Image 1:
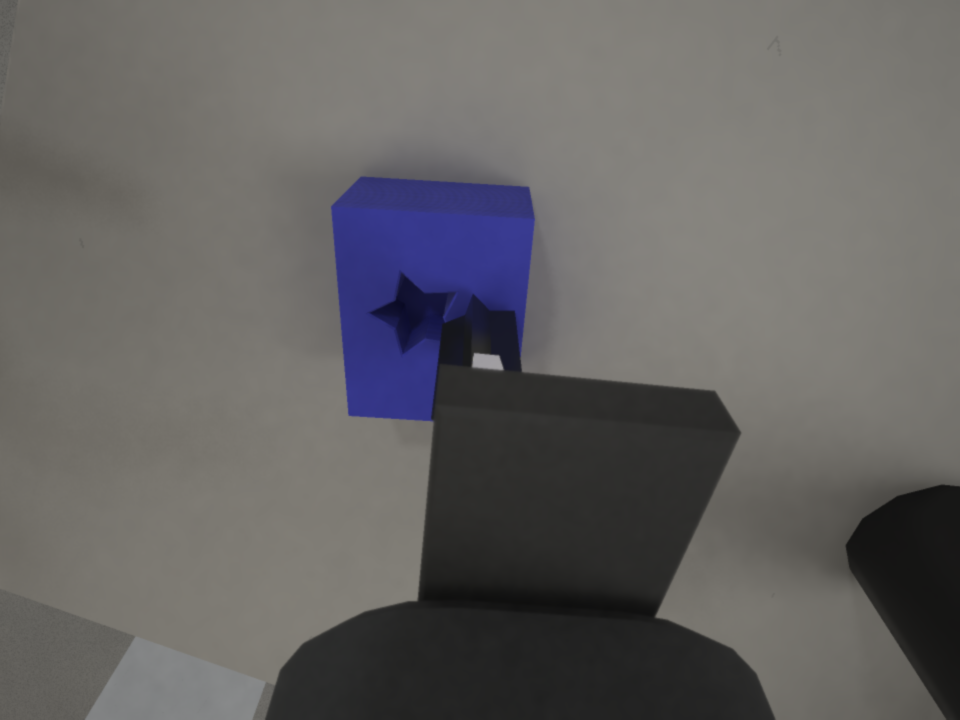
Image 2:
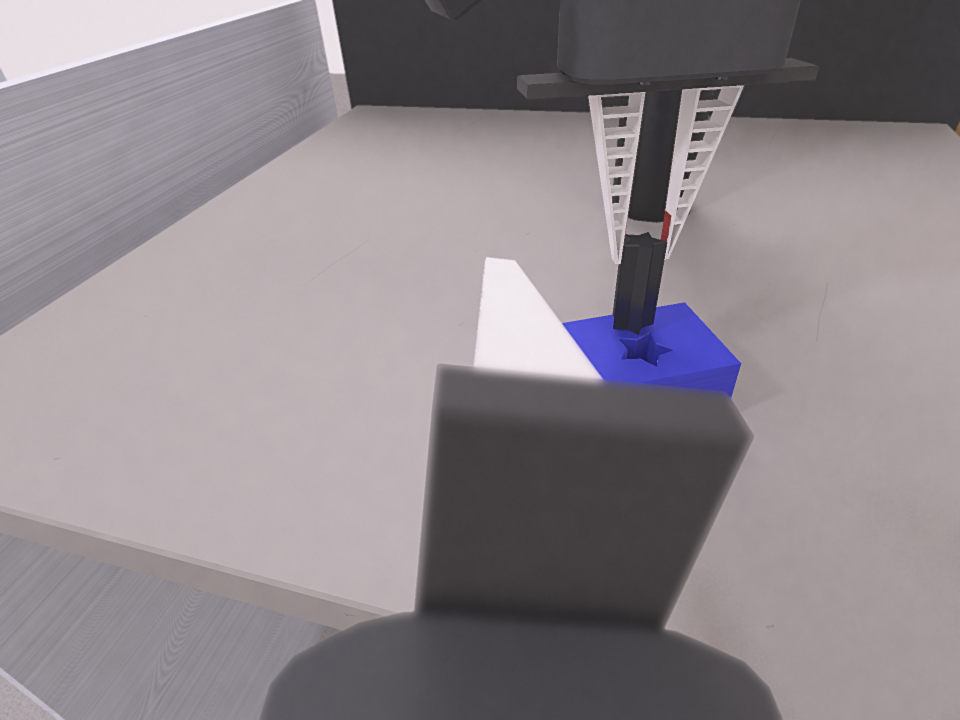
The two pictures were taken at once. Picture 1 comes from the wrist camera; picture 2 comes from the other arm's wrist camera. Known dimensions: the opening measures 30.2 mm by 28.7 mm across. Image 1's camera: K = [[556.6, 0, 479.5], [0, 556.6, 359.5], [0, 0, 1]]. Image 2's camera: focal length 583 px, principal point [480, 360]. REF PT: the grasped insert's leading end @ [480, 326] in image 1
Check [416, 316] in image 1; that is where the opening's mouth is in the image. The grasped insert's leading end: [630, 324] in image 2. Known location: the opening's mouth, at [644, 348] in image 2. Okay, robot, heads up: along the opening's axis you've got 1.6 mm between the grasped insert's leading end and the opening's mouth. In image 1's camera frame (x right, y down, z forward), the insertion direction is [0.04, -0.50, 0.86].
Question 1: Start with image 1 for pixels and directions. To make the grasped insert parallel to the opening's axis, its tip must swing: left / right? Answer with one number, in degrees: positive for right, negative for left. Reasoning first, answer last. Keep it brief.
Tip at [480, 326]
10 mm back along its center line: [480, 341]
If it were straight, that would be at [479, 340]
The difference has a component of 1.3 px right
At about 3.17 px/mm, that's 1.3 / 3.17 = 0.4 mm
Its rear end leans asin(0.4 / 10) = 2° that way, so its tip points left
So: 2
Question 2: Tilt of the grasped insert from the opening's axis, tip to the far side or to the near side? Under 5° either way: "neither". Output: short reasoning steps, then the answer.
Tip at [480, 326]
10 mm back along its center line: [480, 341]
If it were straight, that would be at [479, 340]
The difference has a component of 0.6 px to the far side
At about 2.81 px/mm, that's 0.6 / 2.81 = 0.2 mm
Its rear end leans asin(0.2 / 10) = 1° that way, so its tip points to the near side
So: neither
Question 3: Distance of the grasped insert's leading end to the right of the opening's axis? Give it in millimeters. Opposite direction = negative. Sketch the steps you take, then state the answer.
Tip at [480, 326], opening at [416, 316]
Gap along the axis ≈ 1.6 mm
Pushed straight in, it lands at [480, 324]
Its miss has a component of 64.7 px right
Scale that way ≈ 3.02 px/mm
Offset = 64.7 / 3.02 = 21.4 mm
So: 21.4
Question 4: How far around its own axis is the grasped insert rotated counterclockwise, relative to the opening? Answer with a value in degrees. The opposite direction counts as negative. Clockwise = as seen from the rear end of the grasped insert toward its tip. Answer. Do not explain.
-4
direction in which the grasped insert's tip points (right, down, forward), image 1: [0.00, -0.53, 0.85]
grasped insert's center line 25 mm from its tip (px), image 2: [636, 285]
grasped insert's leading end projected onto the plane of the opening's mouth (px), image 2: [630, 326]
